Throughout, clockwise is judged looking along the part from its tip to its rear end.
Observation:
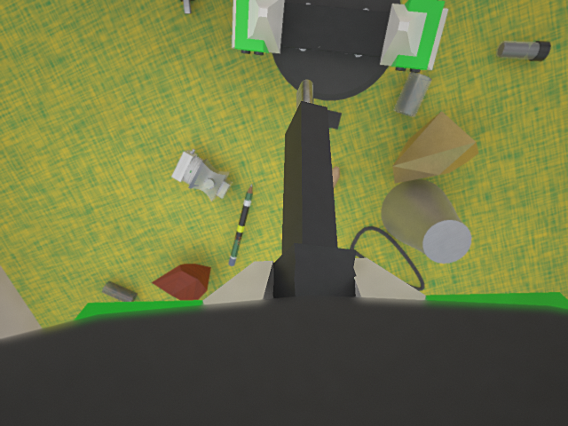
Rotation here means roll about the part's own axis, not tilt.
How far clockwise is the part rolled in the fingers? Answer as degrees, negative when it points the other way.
-22

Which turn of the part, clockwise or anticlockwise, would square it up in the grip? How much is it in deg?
clockwise, 22°

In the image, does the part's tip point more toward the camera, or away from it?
away
